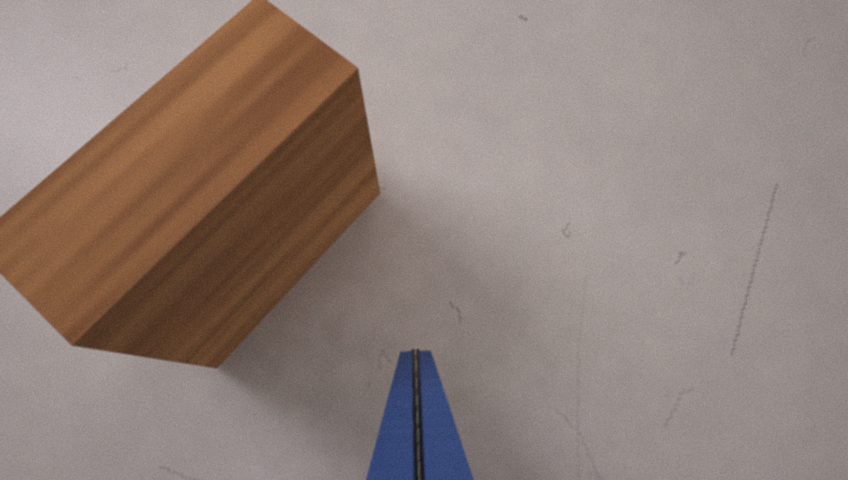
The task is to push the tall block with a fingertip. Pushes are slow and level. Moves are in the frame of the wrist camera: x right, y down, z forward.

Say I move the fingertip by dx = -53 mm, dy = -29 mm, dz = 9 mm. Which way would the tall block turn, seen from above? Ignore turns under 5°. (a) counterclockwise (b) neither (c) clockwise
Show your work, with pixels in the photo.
The push goes from (416, 370) to (214, 250).
In the photo, it goes mostly left.
The center of mass is at (234, 210). Projected to the push's height, it's at (255, 232).
The push's line passes below the center of mass.
Pushing left, below the center of mass, turns it clockwise.
Answer: c

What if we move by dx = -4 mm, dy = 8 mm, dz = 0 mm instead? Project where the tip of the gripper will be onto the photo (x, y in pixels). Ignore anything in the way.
(398, 402)

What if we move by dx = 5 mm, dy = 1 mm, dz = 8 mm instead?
(435, 367)
